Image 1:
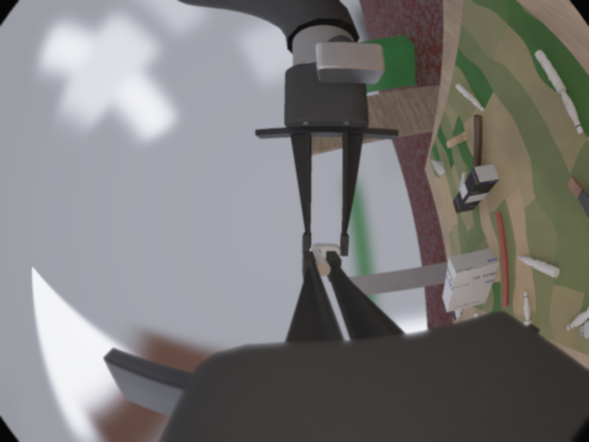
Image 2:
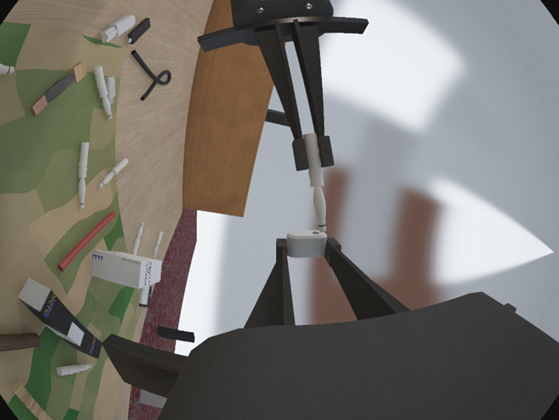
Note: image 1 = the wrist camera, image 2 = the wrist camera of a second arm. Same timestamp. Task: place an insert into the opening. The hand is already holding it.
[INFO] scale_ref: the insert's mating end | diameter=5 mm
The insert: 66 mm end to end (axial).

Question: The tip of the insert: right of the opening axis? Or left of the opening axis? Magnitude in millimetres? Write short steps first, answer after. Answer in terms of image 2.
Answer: Tip at (322, 231), opening at (315, 232)
Gap along the axis ≈ 1.9 mm
Pushed straight in, it lands at (322, 233)
Its miss has a component of 6.9 px right
Scale that way ≈ 1.42 px/mm
Offset = 6.9 / 1.42 = 4.9 mm
=> Right, 4.9 mm
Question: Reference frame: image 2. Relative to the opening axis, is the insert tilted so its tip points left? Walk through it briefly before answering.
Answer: Tip at (322, 231)
50 mm back along its center line: (313, 158)
If it were straight, that would be at (326, 157)
The difference has a component of 12.9 px left
At about 1.55 px/mm, that's 12.9 / 1.55 = 8.3 mm
Its back end leans asin(8.3 / 50) = 10° that way, so its tip points right
=> No
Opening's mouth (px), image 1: (318, 252)
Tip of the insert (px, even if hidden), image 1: (313, 249)
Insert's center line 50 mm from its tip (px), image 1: (320, 263)
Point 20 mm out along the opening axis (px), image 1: (317, 255)
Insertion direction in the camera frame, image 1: [0.15, -0.01, 0.99]
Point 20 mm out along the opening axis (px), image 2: (317, 205)
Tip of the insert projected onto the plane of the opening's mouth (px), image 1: (313, 249)
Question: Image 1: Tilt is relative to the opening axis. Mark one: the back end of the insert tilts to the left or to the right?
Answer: right
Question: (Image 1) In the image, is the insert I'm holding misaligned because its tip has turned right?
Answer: No
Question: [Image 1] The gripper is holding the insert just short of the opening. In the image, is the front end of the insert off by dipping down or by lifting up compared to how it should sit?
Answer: up
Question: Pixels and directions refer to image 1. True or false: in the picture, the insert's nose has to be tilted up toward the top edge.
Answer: False
